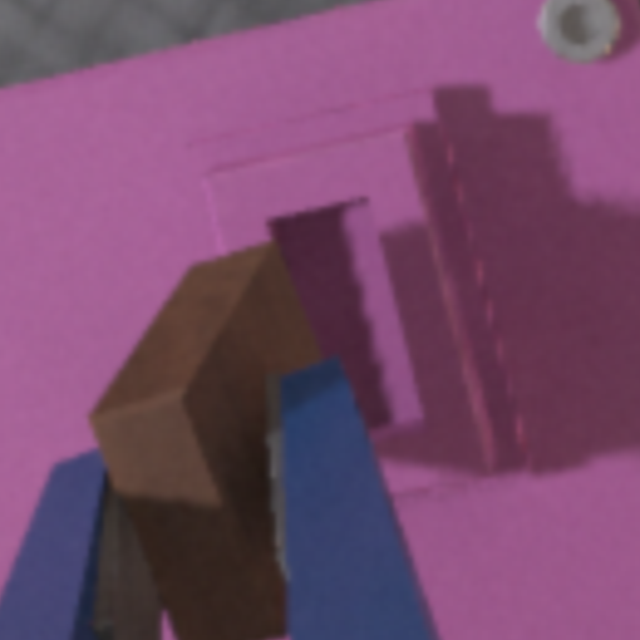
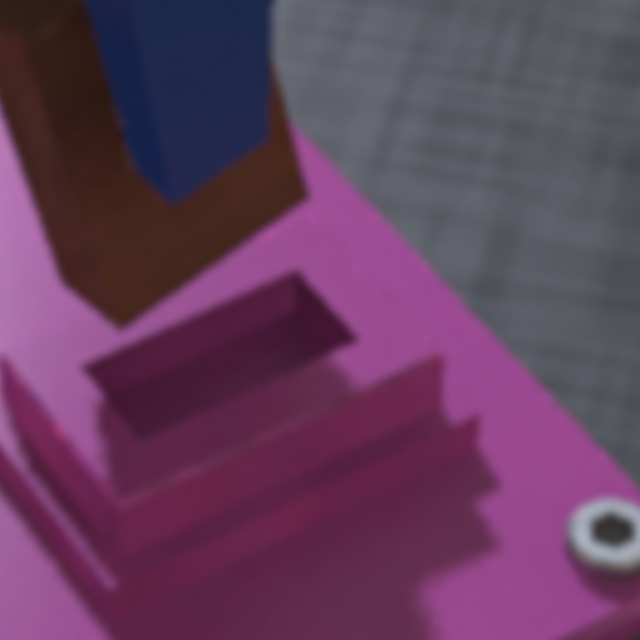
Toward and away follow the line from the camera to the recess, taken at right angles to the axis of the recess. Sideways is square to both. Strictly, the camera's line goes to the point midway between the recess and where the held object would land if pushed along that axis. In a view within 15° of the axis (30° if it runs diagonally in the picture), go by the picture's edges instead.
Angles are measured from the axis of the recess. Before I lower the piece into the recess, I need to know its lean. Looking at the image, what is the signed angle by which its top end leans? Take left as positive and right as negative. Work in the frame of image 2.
12°
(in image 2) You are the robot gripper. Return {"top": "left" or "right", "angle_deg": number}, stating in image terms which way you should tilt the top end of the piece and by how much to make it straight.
{"top": "right", "angle_deg": 12}
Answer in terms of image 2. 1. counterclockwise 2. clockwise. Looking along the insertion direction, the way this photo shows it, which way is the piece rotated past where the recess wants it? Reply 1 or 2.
1
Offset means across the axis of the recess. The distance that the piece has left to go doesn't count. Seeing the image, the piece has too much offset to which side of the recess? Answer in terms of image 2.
The left
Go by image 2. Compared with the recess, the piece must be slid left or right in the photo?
Right
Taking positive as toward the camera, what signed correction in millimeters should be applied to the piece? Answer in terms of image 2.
+4.1 mm
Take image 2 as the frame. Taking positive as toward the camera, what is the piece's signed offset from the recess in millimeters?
-4.1 mm
